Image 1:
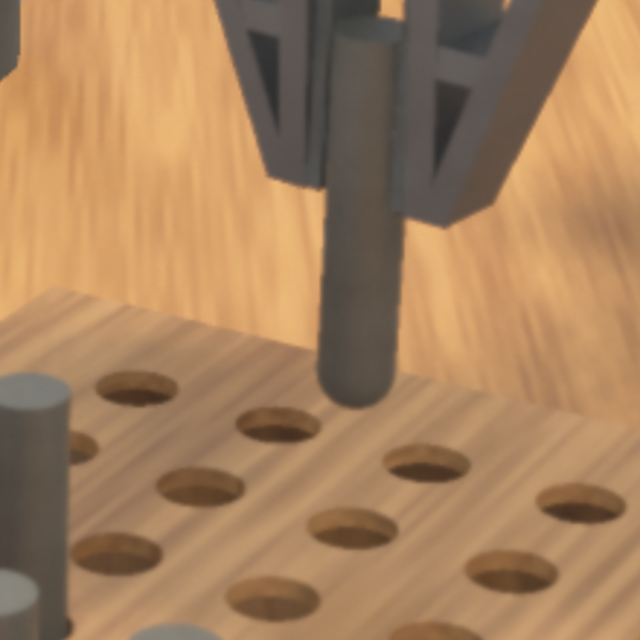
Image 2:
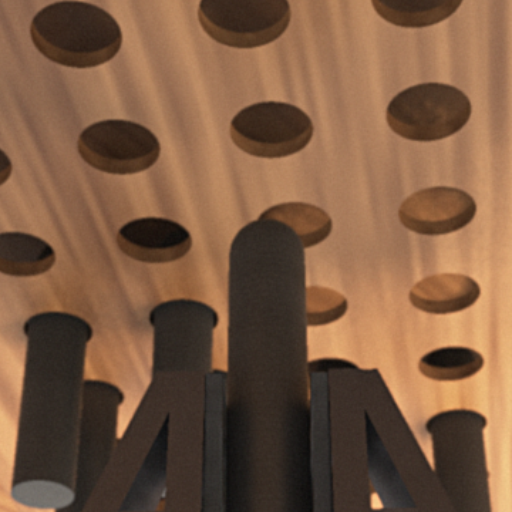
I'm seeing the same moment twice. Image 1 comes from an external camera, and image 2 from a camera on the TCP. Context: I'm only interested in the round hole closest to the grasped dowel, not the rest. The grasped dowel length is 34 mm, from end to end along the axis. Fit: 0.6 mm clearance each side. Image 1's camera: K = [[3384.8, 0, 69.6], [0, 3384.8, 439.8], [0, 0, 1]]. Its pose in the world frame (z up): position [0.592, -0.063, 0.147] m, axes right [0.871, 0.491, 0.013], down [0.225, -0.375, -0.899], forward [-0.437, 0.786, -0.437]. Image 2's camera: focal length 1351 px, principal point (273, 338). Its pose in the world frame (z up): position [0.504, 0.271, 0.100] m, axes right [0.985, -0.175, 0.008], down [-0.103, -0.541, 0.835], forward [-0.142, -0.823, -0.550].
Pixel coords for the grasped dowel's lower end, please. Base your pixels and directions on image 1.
(354, 405)
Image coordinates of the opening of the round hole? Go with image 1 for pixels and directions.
(352, 528)
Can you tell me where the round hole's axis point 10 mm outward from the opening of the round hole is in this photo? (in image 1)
(358, 423)
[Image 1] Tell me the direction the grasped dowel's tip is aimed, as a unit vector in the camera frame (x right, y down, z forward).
[-0.02, 0.90, 0.44]
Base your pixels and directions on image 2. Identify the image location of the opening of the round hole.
(271, 130)
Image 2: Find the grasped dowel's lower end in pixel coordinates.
(266, 227)
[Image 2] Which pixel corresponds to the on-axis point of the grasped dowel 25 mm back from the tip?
(268, 472)
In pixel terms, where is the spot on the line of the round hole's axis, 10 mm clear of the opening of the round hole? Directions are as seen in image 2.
(272, 212)
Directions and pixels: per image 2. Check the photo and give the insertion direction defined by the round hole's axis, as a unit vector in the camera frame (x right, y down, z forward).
[-0.01, -0.84, 0.55]
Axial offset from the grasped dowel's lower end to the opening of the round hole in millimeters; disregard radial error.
12 mm
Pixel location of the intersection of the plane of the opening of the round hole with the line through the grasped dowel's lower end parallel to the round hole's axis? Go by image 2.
(266, 130)
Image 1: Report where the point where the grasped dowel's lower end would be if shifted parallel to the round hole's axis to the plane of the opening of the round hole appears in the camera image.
(347, 526)
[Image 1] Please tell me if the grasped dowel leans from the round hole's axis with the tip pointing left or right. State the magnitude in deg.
0°
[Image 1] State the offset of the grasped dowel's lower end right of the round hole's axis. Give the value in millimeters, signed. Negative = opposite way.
0
